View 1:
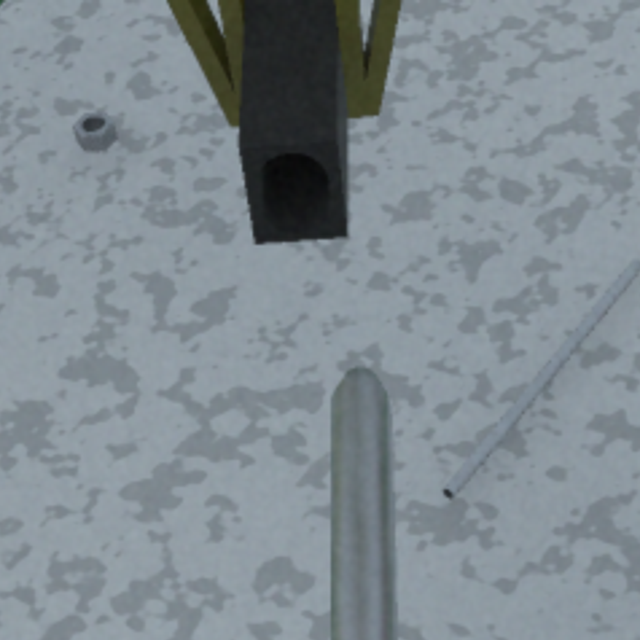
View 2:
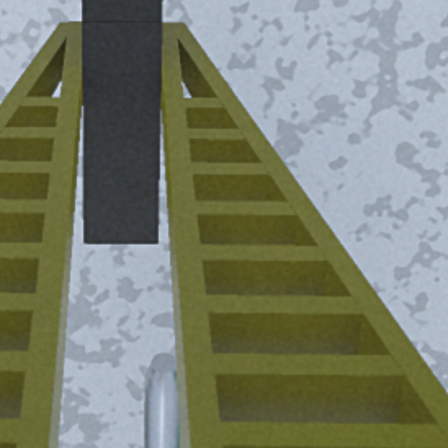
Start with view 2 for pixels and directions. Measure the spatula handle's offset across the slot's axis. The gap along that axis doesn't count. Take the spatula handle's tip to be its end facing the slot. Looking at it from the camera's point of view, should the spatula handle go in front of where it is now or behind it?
front
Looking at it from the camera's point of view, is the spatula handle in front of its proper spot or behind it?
behind
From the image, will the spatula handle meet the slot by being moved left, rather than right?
Yes
